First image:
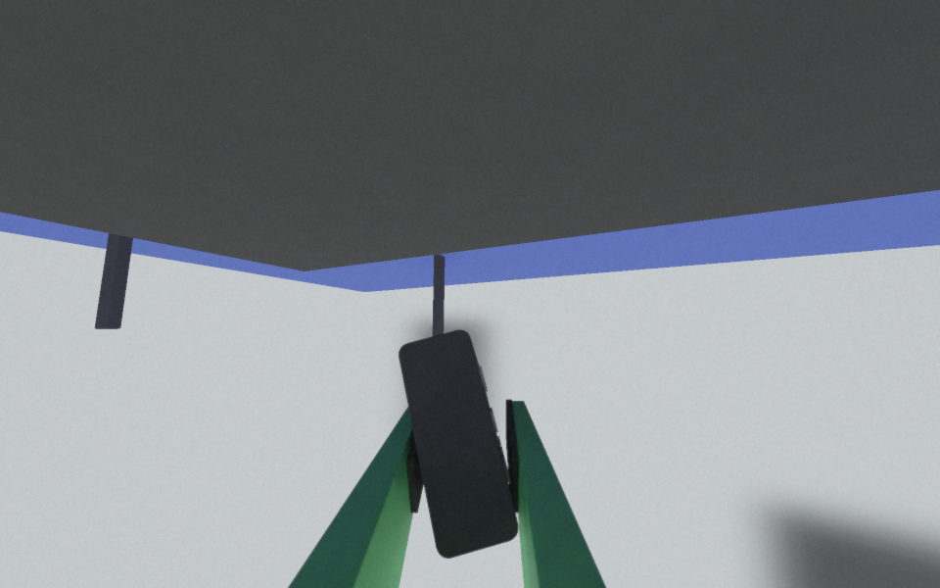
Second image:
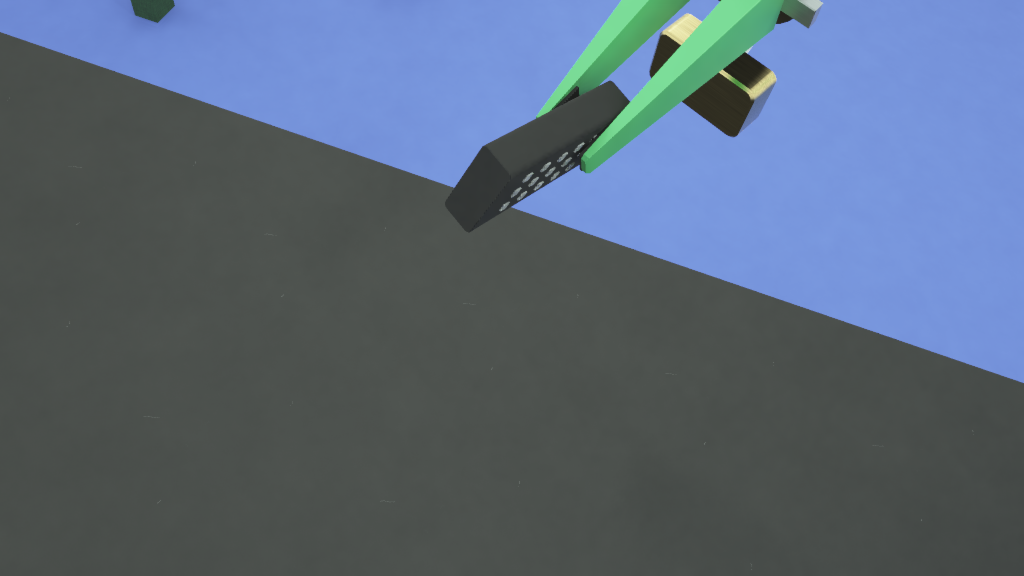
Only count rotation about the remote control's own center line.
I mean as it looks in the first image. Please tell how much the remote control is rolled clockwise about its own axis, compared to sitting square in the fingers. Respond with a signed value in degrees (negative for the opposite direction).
-14

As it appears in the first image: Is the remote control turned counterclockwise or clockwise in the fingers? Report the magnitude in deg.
14 degrees counterclockwise

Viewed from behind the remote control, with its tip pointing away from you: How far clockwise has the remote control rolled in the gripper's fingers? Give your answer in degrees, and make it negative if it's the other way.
-14
